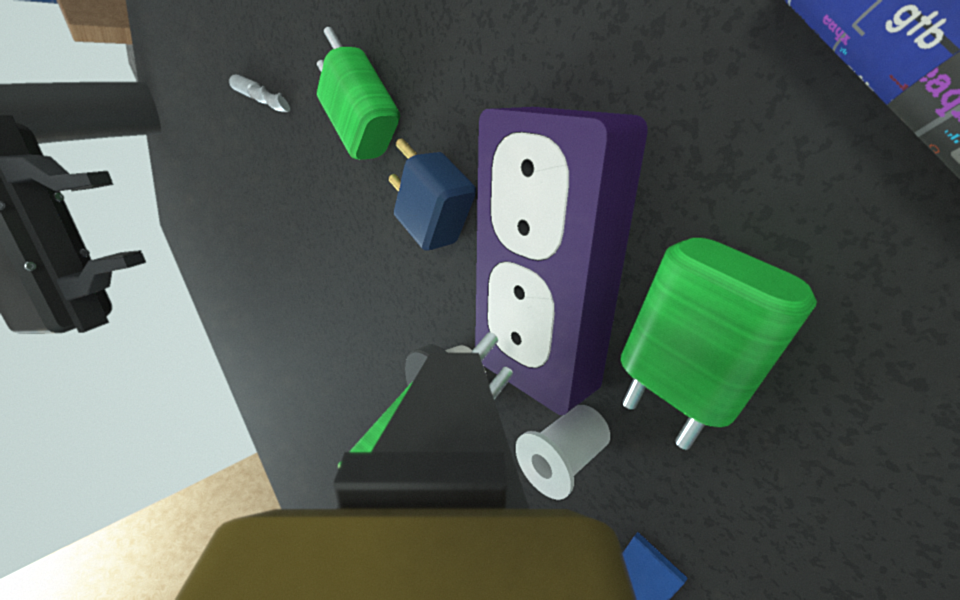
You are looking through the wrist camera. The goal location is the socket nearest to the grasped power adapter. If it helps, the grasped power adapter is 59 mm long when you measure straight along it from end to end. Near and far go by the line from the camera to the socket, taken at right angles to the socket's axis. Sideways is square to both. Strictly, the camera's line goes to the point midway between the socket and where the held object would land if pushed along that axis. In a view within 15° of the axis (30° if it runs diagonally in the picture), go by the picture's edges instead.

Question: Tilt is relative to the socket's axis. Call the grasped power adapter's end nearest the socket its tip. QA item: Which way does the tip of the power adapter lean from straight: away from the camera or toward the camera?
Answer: The tip leans 14° toward the camera.

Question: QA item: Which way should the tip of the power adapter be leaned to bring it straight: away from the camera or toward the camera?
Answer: The tip should be leaned 14° away from the camera.

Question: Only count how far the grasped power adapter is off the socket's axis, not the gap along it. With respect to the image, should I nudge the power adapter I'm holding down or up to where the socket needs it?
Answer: up

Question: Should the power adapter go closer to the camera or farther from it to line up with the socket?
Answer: Farther

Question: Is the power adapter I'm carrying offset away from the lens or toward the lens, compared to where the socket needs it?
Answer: It's offset toward the lens.

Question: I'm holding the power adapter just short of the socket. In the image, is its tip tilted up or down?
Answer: Up

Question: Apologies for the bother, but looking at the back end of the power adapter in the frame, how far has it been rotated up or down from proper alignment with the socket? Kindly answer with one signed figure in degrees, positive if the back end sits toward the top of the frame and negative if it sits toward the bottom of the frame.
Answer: -21°

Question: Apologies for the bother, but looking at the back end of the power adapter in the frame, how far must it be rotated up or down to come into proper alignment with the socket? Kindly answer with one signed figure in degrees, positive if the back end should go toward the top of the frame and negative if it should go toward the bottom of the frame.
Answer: +21°
